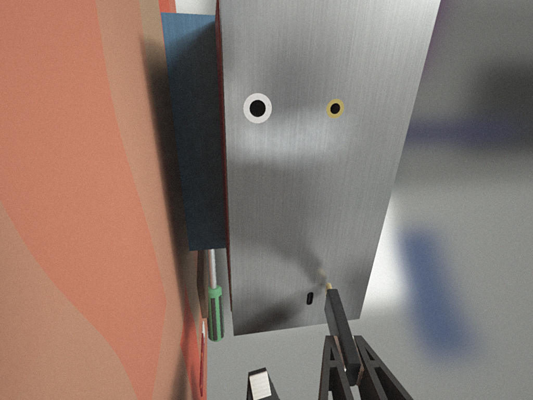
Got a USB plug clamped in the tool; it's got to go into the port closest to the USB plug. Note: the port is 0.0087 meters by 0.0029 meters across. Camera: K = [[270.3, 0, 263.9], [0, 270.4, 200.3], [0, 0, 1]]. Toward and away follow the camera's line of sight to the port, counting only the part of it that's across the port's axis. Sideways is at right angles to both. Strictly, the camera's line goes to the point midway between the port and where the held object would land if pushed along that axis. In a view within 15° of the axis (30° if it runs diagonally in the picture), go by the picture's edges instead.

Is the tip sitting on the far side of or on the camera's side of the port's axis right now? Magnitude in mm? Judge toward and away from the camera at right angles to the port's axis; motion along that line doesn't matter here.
4 mm to the camera's side
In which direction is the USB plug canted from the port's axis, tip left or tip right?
right
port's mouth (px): [309, 298]
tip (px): [327, 288]
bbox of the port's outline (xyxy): [306, 292, 313, 304]
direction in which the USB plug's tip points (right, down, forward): [0.00, -0.47, 0.88]
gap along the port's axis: 2 mm
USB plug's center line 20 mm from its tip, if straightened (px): [344, 320]
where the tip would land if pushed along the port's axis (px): [326, 285]
